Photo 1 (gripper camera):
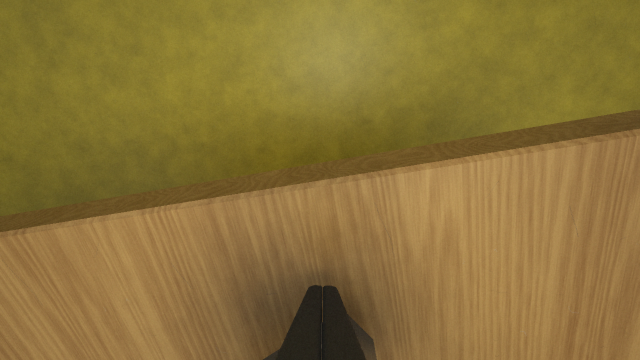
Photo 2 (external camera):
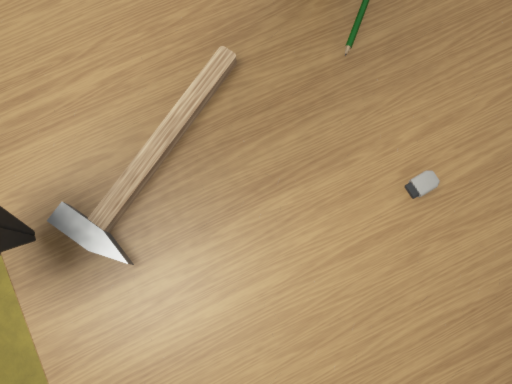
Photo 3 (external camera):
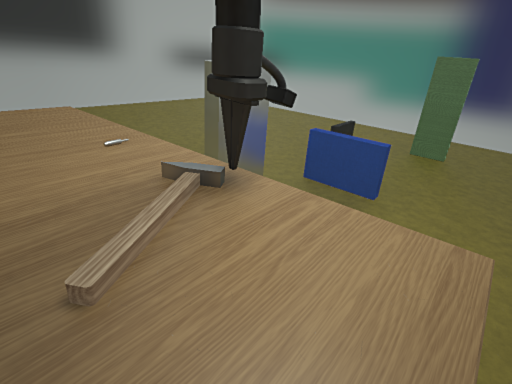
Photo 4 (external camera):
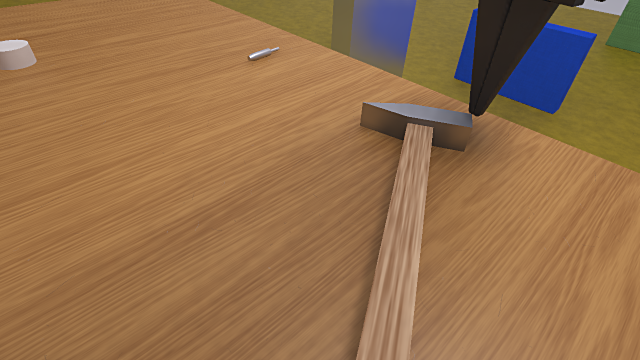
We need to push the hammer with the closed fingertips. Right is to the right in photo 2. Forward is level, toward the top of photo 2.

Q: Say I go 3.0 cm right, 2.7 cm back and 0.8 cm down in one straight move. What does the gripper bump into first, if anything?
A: Nothing
